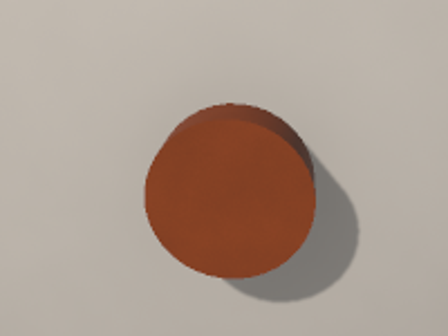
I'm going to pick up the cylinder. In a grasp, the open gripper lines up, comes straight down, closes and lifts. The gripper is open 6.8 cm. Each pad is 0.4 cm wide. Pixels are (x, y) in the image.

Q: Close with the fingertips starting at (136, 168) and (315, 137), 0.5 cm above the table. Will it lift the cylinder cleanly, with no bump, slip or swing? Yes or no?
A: Yes
